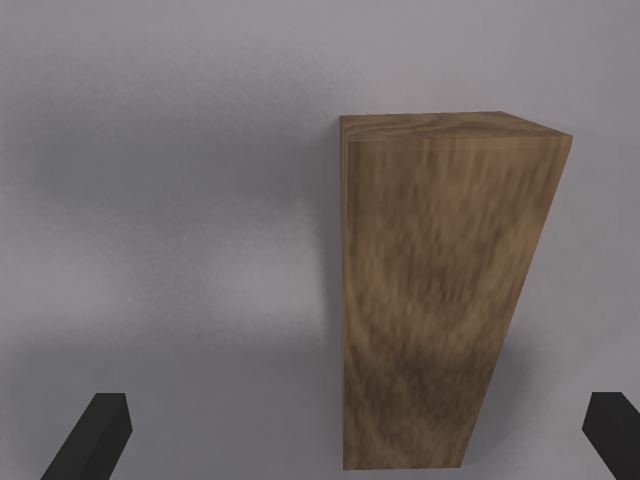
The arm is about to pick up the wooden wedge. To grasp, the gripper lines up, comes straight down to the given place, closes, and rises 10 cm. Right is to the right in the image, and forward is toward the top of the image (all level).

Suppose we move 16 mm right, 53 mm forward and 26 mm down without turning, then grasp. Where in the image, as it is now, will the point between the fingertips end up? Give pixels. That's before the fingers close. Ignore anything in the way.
(427, 146)

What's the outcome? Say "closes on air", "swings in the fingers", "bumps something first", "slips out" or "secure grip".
secure grip

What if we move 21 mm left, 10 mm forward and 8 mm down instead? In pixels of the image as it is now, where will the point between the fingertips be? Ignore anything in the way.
(265, 351)
